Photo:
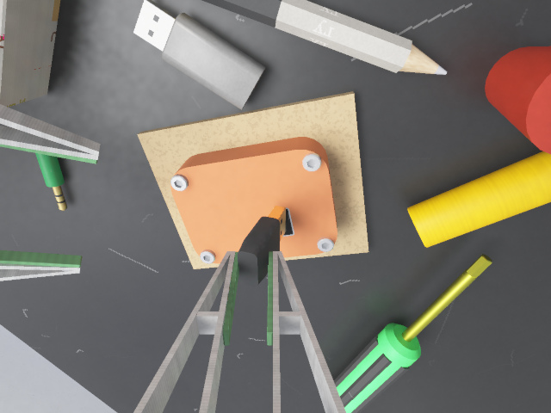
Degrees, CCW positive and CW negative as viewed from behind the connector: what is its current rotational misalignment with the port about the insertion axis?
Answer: -12°
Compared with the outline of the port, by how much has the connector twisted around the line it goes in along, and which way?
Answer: Clockwise, 12°.
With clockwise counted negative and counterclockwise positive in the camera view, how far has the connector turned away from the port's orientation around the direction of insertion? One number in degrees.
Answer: -12°
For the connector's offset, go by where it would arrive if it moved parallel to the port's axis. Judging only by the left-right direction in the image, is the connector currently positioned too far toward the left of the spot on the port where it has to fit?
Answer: Yes
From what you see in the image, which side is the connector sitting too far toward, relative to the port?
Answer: The left
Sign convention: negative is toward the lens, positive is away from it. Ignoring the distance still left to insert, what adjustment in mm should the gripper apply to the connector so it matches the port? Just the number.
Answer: 1.8
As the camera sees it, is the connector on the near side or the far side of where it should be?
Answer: the near side
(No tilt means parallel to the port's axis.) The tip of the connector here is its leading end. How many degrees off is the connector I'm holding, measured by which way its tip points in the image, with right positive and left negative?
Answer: 13°
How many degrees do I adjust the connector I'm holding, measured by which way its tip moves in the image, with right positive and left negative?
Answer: -13°
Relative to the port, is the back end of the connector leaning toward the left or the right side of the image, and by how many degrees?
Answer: Toward the left side, 13 degrees
